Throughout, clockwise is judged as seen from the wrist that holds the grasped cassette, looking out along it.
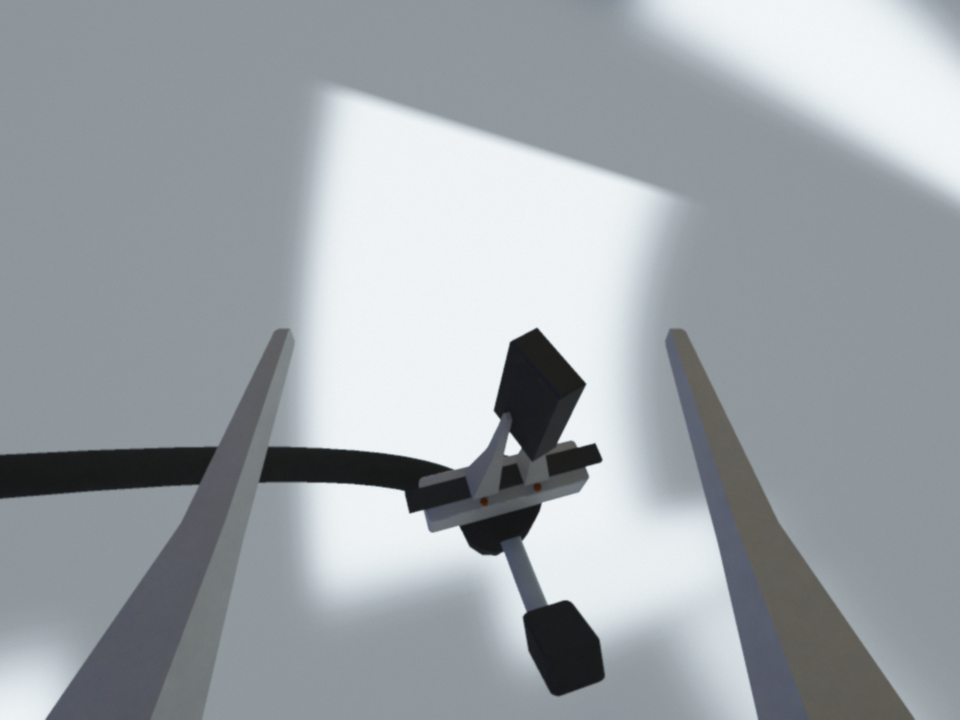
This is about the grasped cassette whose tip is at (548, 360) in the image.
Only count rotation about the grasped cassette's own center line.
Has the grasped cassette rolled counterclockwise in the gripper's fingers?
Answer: no
